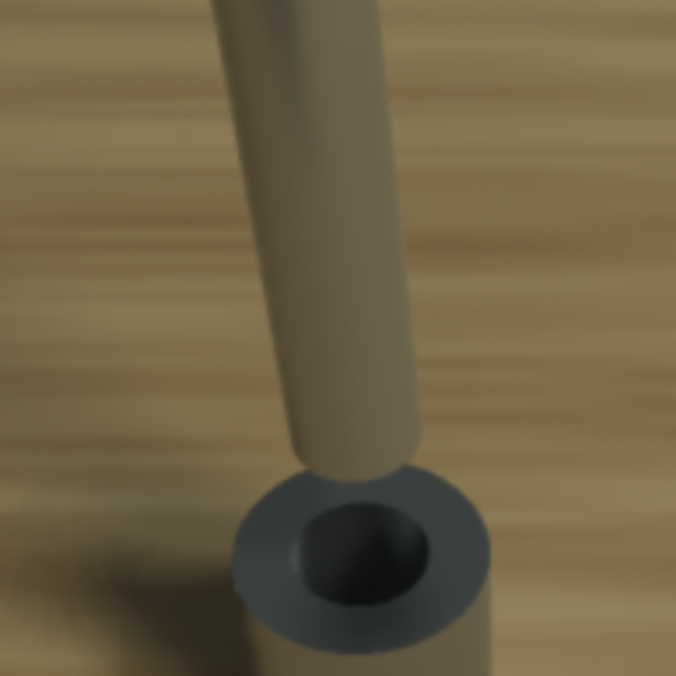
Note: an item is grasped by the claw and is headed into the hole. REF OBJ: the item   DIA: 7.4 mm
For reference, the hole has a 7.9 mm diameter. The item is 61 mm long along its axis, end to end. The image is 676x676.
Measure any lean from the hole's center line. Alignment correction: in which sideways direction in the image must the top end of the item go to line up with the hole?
Right

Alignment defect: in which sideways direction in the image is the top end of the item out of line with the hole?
Left

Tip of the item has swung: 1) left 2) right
2

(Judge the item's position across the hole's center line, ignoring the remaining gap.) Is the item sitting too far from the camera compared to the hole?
Yes

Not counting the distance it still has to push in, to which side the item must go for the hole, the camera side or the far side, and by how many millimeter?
To the camera side, 1.9 mm.
